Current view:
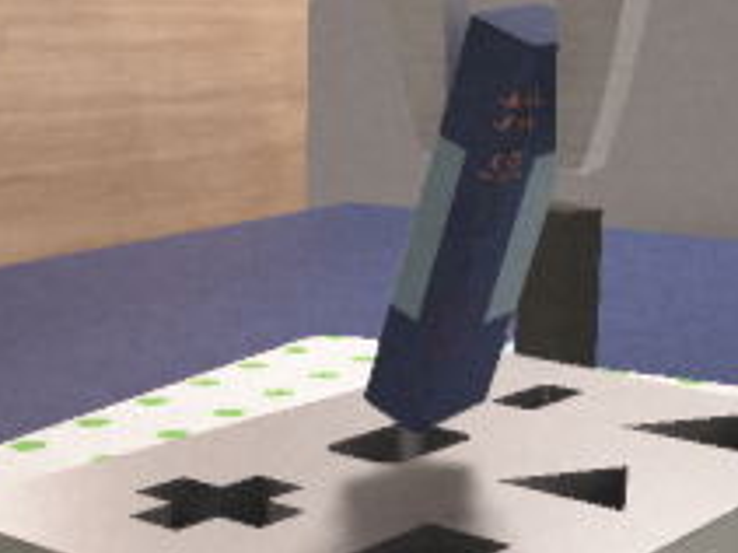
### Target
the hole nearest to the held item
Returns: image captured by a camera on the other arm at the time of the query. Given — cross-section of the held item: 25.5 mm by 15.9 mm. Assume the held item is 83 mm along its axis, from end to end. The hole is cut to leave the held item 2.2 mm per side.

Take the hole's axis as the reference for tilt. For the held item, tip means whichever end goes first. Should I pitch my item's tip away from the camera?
No.
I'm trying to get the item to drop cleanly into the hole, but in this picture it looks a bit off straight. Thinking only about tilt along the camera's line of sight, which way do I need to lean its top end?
Away from the camera
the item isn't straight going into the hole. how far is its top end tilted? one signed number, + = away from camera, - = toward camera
-18°
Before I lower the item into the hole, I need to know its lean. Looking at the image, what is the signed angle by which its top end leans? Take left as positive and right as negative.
-13°
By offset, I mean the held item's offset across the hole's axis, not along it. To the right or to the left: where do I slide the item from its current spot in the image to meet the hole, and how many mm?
To the left, 5.2 mm
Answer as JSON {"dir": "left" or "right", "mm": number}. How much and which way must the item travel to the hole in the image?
{"dir": "left", "mm": 5.2}
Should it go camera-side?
No.
